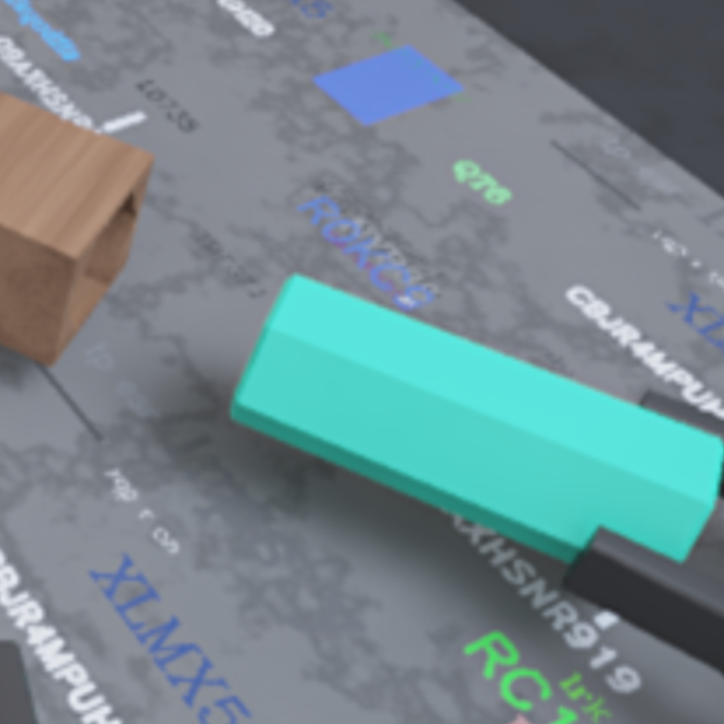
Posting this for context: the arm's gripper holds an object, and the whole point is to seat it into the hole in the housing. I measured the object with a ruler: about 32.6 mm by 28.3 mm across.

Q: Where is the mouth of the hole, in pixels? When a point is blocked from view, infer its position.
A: (103, 262)
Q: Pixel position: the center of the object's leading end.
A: (258, 346)
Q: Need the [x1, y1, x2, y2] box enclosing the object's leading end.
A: [231, 281, 286, 409]
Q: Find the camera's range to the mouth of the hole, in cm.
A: 30.8 cm
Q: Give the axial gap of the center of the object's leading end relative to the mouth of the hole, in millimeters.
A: 36 mm
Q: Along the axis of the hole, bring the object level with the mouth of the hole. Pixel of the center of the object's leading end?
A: (95, 273)
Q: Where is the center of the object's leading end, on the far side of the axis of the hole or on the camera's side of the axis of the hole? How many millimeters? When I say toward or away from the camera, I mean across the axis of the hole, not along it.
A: Unclear from this view: somewhere between 13 mm to the camera's side and 3 mm to the far side. I'd look again from closer, or from another side.
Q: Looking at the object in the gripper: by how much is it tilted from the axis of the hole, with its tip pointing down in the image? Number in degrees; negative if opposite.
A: +2
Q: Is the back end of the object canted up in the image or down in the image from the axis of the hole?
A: Up
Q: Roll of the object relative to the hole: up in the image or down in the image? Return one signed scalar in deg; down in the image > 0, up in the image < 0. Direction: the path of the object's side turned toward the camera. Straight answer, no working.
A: 0
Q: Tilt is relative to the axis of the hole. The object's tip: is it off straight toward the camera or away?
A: Toward, by 2°.
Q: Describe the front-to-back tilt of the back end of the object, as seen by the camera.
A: Leaning away from the camera
